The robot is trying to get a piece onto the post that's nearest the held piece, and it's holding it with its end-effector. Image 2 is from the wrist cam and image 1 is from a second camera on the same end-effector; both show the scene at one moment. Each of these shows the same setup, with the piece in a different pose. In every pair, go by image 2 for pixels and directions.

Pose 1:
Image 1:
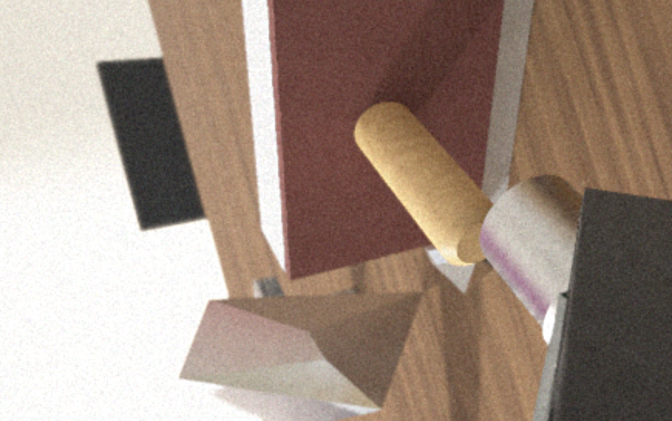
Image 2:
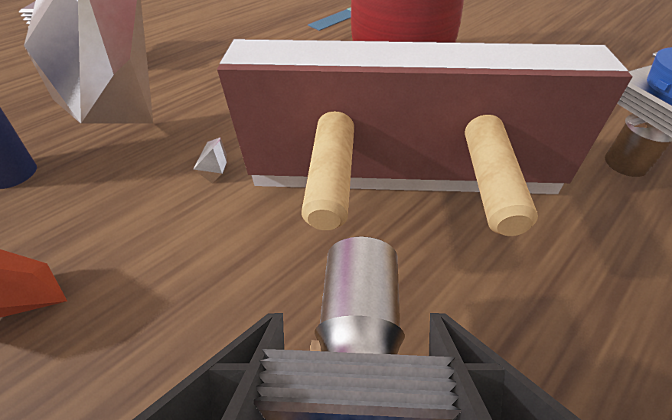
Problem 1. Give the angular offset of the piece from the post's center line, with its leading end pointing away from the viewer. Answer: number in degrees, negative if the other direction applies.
0

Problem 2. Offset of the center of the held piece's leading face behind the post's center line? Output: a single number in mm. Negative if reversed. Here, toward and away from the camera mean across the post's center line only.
2.0

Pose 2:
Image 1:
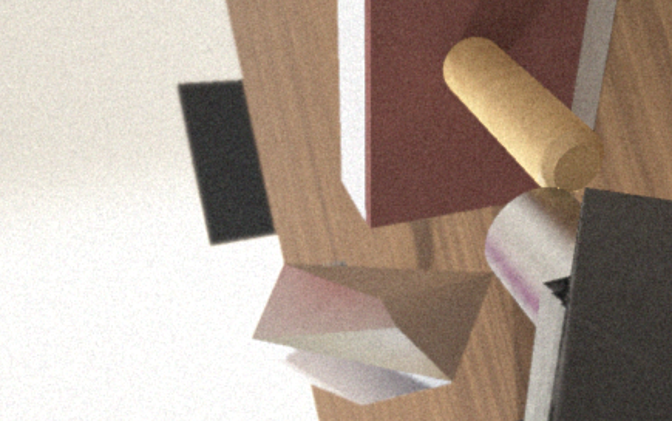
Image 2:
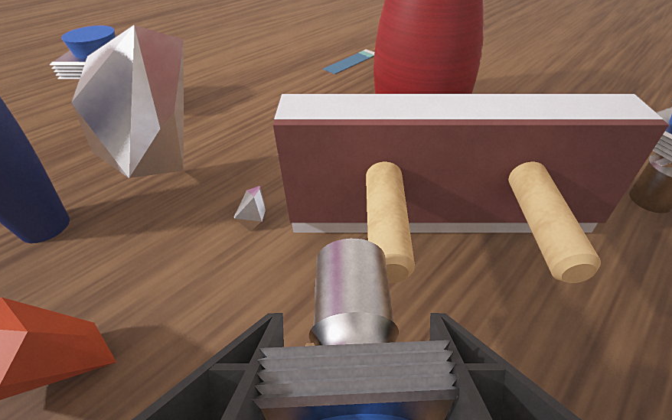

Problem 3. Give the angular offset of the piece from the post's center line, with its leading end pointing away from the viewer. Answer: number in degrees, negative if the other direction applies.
0

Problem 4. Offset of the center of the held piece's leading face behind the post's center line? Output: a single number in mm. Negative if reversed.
-7.6

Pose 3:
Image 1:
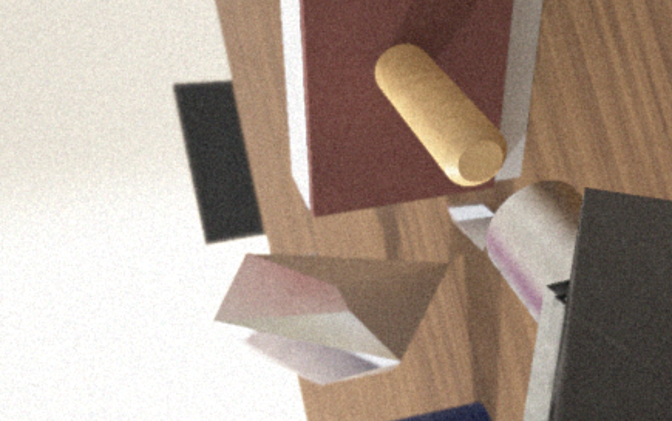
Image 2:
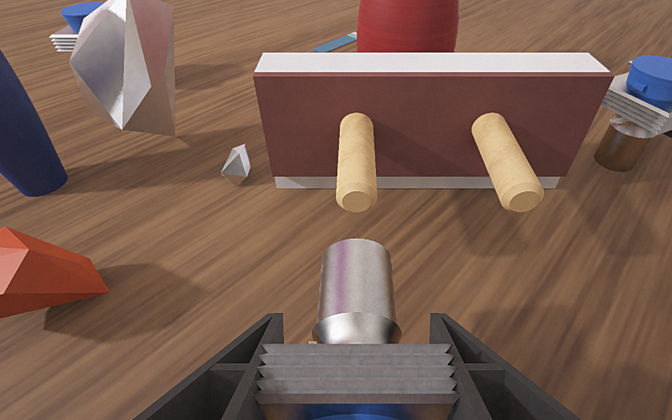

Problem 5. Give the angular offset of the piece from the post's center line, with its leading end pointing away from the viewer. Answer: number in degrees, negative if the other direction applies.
0

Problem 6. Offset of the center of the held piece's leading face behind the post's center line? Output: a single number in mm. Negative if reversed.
0.0

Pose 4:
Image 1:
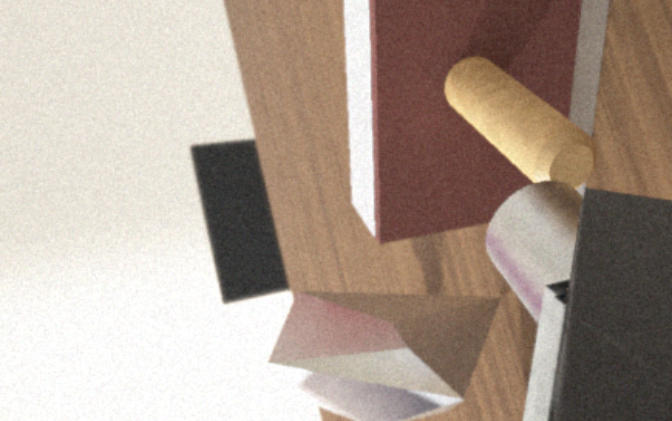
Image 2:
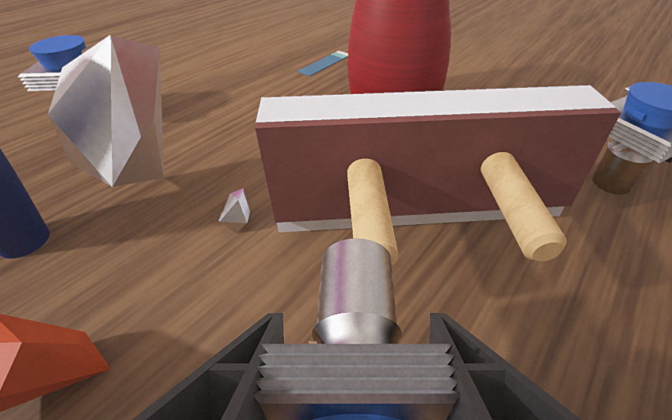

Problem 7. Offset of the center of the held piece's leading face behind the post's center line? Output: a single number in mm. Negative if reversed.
-10.7

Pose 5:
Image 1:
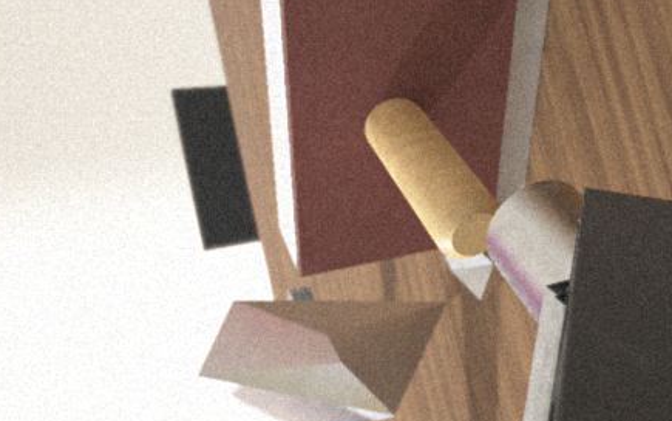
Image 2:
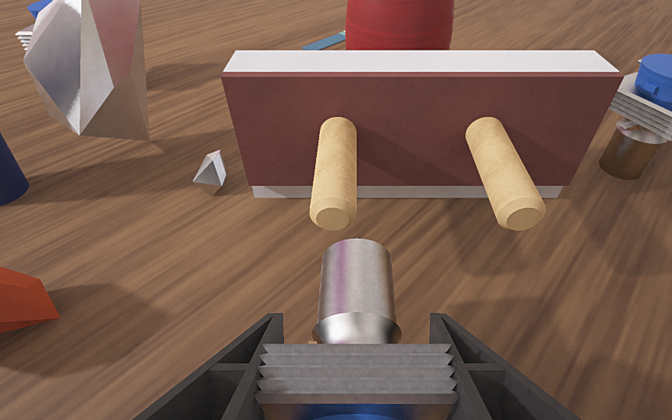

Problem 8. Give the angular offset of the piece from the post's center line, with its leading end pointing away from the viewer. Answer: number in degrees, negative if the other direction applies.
0

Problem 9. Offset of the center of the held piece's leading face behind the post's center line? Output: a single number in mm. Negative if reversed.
6.1
